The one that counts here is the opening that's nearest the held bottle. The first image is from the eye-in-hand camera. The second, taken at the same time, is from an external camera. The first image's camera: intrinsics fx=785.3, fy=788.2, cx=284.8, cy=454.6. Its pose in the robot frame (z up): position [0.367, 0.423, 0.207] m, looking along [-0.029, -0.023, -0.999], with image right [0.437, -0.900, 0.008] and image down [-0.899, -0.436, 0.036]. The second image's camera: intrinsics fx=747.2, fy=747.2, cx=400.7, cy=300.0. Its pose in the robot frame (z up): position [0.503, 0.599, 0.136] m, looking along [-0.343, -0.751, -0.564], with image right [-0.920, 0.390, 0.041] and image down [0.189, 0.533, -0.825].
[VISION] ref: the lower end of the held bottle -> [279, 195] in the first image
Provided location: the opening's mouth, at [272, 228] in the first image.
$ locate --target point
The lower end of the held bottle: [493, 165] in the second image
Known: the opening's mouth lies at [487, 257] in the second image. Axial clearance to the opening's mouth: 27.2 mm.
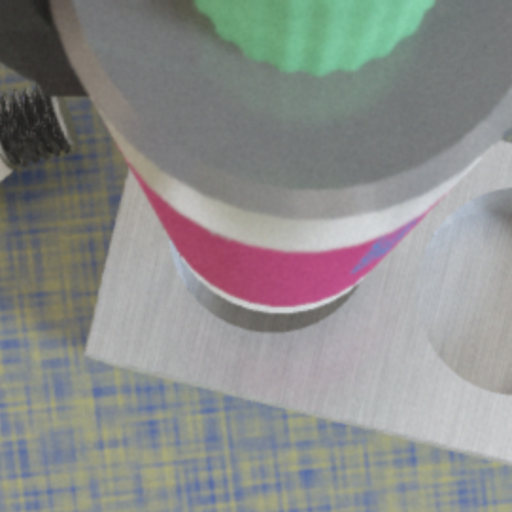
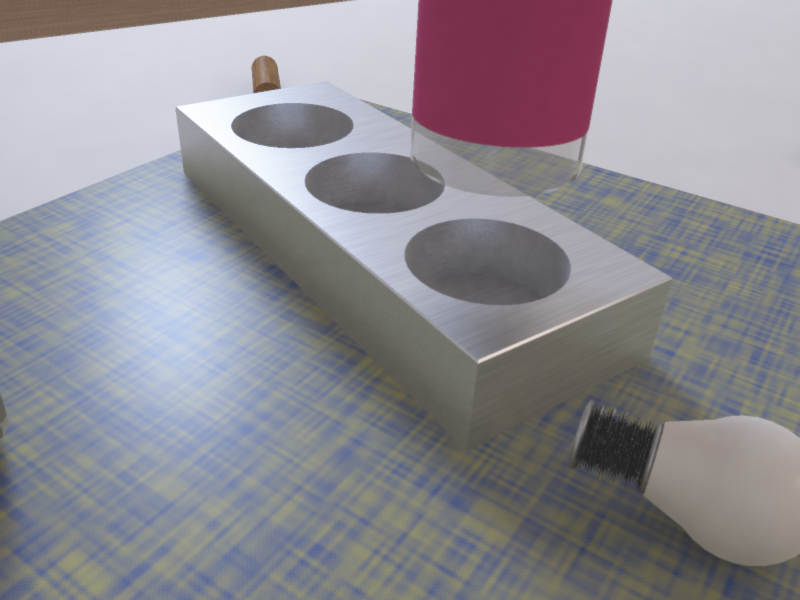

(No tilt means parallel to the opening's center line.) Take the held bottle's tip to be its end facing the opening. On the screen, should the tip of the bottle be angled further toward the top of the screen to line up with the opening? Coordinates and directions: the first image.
No
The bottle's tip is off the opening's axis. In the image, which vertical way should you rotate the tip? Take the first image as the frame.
Down
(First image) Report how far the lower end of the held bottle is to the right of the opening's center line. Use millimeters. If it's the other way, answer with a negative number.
1.7
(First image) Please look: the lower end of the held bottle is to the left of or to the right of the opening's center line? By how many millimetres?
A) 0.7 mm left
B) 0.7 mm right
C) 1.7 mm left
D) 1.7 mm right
D
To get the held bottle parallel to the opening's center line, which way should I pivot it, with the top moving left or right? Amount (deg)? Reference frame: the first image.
2° left
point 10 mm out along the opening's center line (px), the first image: [271, 216]
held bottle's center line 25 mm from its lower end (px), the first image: [284, 156]
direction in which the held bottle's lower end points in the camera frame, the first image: [-0.04, -0.08, 1.00]
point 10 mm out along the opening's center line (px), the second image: [491, 226]
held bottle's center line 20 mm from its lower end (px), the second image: [503, 89]
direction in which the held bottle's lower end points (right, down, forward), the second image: [-0.05, 0.85, 0.52]
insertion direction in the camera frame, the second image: [-0.04, 0.82, 0.56]
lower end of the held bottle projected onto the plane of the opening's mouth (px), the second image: [483, 255]
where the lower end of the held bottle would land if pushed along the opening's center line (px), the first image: [279, 230]
